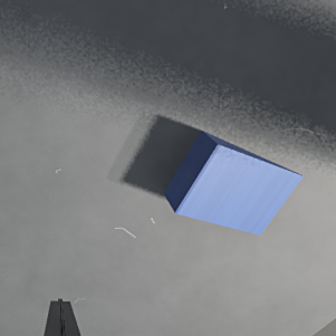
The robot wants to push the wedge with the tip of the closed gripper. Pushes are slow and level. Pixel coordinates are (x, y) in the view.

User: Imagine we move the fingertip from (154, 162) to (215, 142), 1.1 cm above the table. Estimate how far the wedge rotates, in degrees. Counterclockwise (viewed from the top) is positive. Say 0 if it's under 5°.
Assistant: -21
